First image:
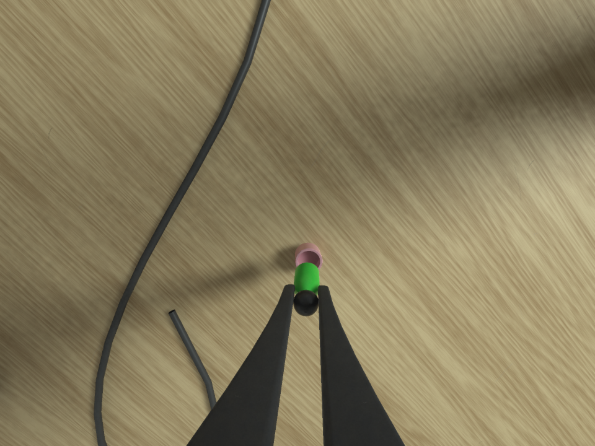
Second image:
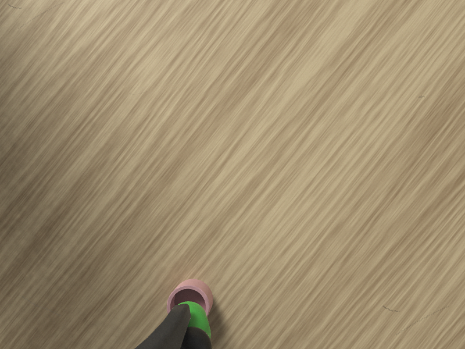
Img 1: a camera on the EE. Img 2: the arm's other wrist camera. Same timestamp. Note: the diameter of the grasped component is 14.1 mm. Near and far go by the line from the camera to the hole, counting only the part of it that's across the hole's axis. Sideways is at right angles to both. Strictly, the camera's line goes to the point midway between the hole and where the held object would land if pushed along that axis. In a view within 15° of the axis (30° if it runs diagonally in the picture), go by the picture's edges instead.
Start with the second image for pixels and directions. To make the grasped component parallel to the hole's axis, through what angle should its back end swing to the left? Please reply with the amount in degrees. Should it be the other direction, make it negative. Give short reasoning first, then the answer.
Leading end at (187, 320)
20 mm back along its center line: (190, 339)
If it were straight, that would be at (178, 337)
The difference has a component of 11.6 px to the right
At about 3.13 px/mm, that's 11.6 / 3.13 = 3.7 mm
Its back end leans asin(3.7 / 20) = 11° that way, so its leading end points to the left
So: +11
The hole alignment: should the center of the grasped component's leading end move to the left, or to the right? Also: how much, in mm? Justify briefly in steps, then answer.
Leading end at (187, 320), hole at (187, 307)
Gap along the axis ≈ 13.6 mm
Pushed straight in, it lands at (193, 311)
Its miss has a component of 6.6 px to the right
Scale that way ≈ 2.52 px/mm
Offset = 6.6 / 2.52 = 2.6 mm
So: 2.6 mm left
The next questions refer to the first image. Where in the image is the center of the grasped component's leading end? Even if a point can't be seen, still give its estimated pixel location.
(307, 272)
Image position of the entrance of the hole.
(308, 261)
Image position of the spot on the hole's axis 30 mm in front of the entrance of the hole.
(312, 280)
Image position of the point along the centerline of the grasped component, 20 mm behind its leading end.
(306, 293)
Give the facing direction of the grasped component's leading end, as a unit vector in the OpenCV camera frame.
[0.05, -0.37, 0.93]
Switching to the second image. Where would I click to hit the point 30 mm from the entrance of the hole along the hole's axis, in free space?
(173, 329)
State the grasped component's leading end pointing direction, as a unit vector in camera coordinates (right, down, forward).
[-0.13, 0.02, 0.99]
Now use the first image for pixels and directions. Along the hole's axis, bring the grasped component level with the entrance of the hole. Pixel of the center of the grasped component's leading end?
(305, 264)
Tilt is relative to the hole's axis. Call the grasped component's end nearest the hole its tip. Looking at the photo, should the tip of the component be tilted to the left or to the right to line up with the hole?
To the left.
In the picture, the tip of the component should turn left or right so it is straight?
left
